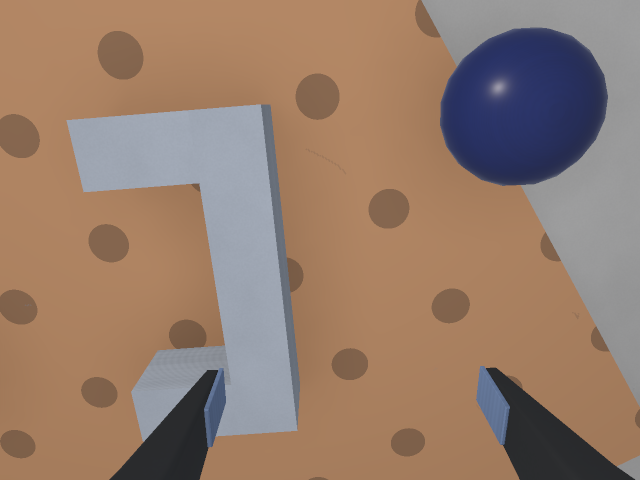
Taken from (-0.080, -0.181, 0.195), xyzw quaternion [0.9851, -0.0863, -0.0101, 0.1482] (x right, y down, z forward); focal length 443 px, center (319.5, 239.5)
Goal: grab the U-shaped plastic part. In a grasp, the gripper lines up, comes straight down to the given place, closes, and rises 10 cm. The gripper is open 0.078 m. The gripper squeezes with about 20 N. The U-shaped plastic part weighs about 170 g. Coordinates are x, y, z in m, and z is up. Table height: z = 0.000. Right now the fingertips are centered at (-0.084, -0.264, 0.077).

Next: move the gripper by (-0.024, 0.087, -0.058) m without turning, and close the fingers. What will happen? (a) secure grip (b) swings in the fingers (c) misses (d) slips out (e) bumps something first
e

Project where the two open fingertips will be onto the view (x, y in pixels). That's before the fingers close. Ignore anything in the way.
(140, 108) and (346, 107)

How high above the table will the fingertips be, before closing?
0.019 m
